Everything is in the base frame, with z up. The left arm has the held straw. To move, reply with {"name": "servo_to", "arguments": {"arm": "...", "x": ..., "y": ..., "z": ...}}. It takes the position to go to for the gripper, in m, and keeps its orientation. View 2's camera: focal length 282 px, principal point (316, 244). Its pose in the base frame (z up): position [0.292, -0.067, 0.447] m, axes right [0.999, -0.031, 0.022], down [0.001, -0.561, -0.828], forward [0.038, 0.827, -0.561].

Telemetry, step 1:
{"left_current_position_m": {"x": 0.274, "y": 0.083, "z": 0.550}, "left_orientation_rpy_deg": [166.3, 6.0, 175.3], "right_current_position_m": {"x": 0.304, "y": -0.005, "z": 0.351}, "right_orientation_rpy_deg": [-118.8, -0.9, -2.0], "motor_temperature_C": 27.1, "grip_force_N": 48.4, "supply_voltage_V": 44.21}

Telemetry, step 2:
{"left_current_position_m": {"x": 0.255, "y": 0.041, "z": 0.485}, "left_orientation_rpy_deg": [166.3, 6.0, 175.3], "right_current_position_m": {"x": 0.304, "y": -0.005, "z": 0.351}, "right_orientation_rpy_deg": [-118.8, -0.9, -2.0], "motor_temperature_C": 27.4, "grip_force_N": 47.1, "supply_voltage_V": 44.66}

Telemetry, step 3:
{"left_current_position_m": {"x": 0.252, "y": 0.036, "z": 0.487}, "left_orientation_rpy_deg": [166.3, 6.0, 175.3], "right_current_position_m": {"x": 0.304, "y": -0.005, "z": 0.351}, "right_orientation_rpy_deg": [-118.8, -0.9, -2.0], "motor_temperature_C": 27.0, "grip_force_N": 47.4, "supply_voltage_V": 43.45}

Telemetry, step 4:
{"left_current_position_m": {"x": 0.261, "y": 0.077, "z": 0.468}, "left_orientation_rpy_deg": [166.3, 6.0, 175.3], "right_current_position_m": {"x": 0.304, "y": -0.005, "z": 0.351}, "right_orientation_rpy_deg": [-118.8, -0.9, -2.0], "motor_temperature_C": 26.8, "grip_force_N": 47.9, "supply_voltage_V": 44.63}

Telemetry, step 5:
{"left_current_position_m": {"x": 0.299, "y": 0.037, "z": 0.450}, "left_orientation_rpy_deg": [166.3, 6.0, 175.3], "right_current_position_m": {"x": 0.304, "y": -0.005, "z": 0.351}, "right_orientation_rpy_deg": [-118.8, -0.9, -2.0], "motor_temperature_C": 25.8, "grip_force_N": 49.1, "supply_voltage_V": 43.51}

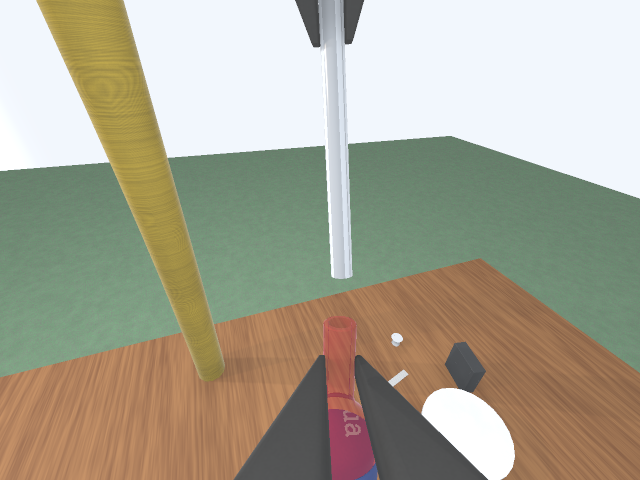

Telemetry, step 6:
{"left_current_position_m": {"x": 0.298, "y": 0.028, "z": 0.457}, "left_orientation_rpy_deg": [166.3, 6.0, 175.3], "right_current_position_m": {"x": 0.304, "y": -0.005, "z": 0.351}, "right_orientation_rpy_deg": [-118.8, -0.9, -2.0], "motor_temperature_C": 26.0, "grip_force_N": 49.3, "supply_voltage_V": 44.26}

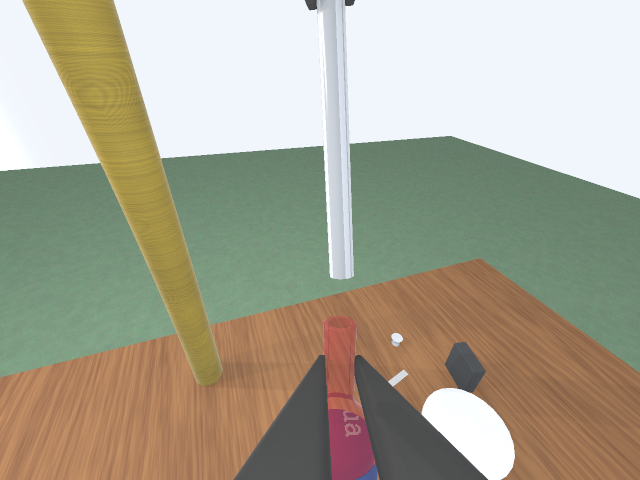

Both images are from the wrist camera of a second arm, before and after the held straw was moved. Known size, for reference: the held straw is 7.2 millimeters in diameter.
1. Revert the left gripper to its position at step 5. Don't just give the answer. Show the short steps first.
Now at {"x": 0.298, "y": 0.028, "z": 0.457}
Move by {"x": 0.001, "y": 0.009, "z": -0.007}
x: 0.298 + 0.001 = 0.299
y: 0.028 + 0.009 = 0.037
z: 0.457 - 0.007 = 0.450
Answer: {"name": "servo_to", "arguments": {"arm": "left", "x": 0.299, "y": 0.037, "z": 0.450}}
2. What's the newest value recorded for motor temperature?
26.0 C
